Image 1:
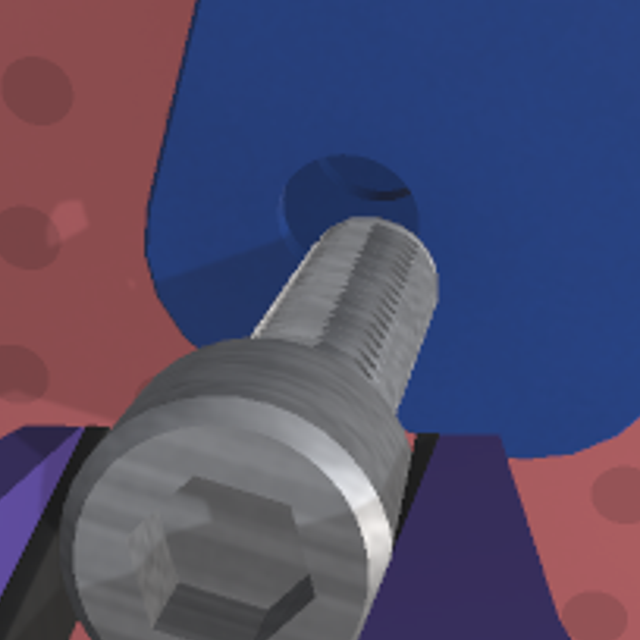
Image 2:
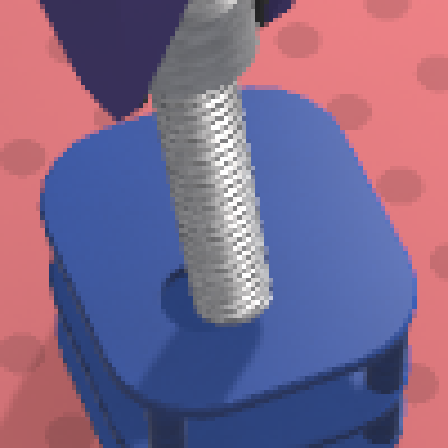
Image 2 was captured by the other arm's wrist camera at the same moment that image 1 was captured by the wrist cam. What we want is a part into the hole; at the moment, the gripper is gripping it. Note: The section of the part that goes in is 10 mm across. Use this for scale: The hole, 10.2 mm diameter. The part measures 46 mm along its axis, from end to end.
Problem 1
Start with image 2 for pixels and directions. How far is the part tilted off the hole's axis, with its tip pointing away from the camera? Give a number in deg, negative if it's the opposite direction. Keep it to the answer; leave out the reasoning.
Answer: -10
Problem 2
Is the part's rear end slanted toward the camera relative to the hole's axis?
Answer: no
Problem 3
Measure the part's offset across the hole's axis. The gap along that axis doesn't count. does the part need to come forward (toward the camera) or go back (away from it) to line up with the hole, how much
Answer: back, 2 mm
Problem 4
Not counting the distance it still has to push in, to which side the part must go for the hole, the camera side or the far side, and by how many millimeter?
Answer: To the far side, 2 mm.
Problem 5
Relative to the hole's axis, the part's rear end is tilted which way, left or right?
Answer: left
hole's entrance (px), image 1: [348, 220]
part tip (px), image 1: [371, 282]
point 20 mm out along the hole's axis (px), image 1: [295, 362]
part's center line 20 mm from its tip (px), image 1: [322, 375]
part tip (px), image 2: [232, 298]
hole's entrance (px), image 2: [201, 296]
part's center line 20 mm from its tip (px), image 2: [209, 169]
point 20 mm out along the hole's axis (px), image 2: [197, 189]
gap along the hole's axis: 0.002 m
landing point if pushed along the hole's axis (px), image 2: [232, 309]
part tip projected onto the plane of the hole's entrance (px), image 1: [375, 268]
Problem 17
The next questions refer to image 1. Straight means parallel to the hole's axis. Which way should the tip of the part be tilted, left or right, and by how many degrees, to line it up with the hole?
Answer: Left, 3 degrees
